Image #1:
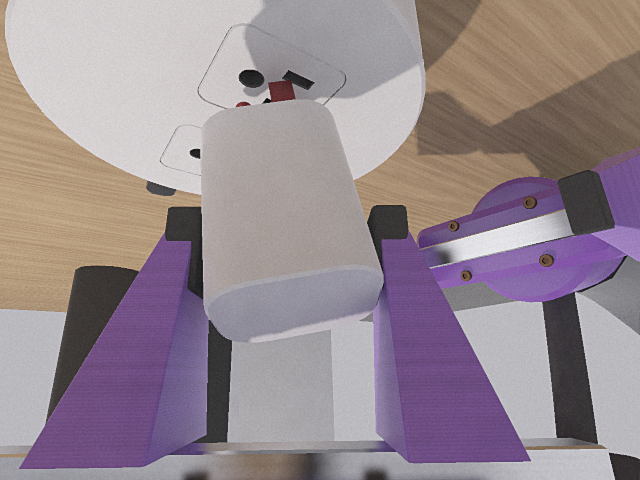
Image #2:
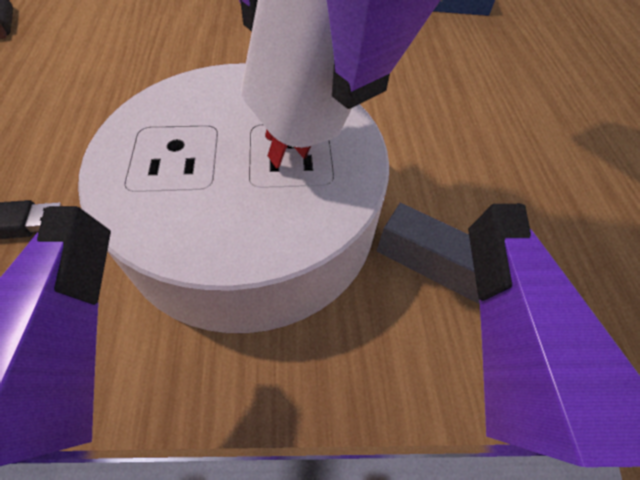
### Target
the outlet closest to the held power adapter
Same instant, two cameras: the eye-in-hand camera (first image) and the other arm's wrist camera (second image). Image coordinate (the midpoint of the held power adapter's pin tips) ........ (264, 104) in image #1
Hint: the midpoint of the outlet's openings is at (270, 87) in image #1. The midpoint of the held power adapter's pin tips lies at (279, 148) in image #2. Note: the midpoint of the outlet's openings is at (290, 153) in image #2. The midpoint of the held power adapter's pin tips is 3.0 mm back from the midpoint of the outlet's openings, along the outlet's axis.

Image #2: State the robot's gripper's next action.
Swing the held power adapter's tail end 17° to the left, pivoting on its leading end. Turn it 34° clockwise, as seen from its tail end. Move the held power adapter 4.3 mm to the right. Then push it straight in.
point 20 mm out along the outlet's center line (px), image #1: (269, 149)
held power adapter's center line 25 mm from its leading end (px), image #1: (274, 167)
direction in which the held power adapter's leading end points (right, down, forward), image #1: [-0.18, -0.82, 0.54]
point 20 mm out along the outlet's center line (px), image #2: (289, 110)
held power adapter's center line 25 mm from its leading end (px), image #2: (297, 93)
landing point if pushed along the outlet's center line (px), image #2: (279, 153)
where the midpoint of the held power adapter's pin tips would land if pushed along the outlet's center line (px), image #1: (264, 96)
